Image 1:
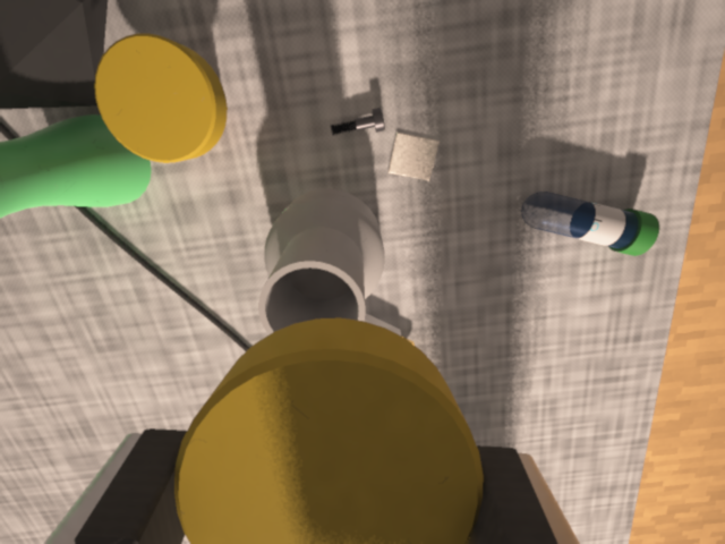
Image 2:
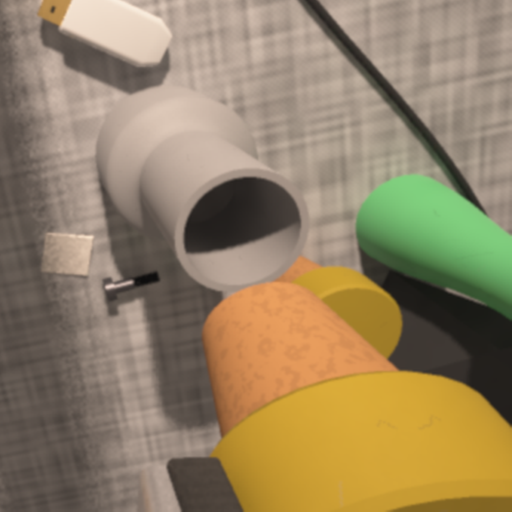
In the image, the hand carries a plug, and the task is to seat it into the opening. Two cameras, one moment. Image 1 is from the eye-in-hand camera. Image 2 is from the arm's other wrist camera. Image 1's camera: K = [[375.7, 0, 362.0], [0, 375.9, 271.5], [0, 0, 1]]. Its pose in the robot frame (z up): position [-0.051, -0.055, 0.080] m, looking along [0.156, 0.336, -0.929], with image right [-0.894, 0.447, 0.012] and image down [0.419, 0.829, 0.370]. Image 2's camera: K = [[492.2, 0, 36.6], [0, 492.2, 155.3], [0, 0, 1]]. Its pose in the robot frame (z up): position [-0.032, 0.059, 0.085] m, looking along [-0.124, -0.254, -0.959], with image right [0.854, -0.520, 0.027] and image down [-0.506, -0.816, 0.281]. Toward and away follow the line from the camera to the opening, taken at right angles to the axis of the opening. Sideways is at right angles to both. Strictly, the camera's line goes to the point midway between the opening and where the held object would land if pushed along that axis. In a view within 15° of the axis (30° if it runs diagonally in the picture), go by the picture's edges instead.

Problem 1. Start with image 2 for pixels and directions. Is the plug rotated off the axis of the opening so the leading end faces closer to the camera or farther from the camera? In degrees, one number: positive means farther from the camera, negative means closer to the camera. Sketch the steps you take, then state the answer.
If it were straight, the plug would be seen about 43° from end-on
It's seen about 52° from end-on
Its rear end leans 52 - 43 = 9° farther from the camera, so its leading end points closer to the camera
So: -9
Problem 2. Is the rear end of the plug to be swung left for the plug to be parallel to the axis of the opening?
no
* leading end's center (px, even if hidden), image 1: (340, 368)
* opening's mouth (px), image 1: (312, 311)
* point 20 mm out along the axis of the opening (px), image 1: (303, 346)
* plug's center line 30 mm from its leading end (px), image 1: (333, 455)
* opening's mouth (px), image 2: (242, 232)
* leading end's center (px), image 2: (262, 328)
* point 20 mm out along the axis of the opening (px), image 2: (283, 274)
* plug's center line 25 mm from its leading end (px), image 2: (342, 469)
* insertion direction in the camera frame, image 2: [-0.03, -0.28, 0.96]
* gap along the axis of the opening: 33.0 mm
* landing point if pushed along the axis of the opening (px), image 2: (200, 246)
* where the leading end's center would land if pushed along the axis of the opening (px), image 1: (345, 303)
